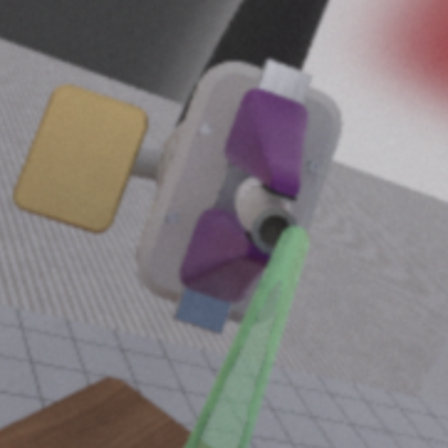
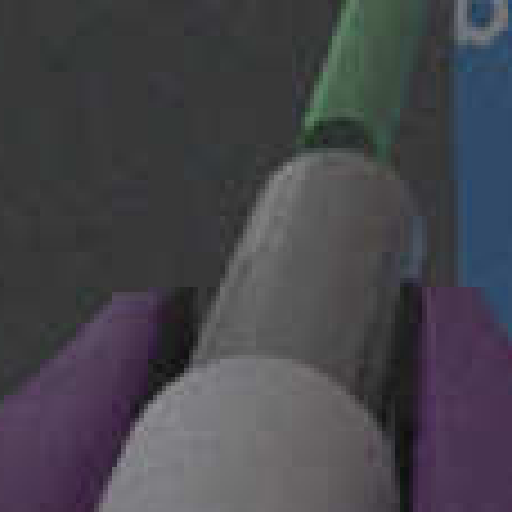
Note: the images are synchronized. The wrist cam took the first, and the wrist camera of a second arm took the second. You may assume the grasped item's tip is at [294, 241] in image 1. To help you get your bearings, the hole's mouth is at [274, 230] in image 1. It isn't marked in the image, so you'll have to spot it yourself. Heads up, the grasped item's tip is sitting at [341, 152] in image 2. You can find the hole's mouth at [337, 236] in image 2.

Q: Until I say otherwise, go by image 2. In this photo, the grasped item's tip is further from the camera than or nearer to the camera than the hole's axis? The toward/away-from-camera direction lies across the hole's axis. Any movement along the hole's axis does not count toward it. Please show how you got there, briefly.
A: Image 2: tip at [341, 152], hole at [337, 236]
Image 1: tip at [294, 241], hole at [274, 230]
Let g be the gap along the axis, d the offset away from image 2's camera, and s the offset to the right in image 2
s ≈ -1.6 mm
In image 2 it looks 6.3 mm out along the axis: 0.44 g - 0.9 d - 0.01 s = 6.3
In image 1 it looks 4.7 mm out along the axis: 0.23 g + 0.47 d + 0.85 s = 4.7
Solving: g = 20.3 mm, d = 3.0 mm
Answer: further
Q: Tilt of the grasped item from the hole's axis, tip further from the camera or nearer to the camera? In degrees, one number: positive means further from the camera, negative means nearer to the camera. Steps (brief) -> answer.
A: Tip at [341, 152]
10 mm back along its center line: [362, 85]
If it were straight, that would be at [357, 105]
The difference has a component of 22.4 px nearer to the camera
At about 10.89 px/mm, that's 22.4 / 10.89 = 2.1 mm
Its tail end leans asin(2.1 / 10) = 12° that way, so its tip points further from the camera
Answer: 12
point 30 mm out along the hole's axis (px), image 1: [287, 256]
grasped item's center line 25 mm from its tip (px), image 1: [286, 263]
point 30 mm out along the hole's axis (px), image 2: [383, 81]
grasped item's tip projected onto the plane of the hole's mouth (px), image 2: [304, 266]
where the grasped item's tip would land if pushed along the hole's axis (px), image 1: [285, 224]
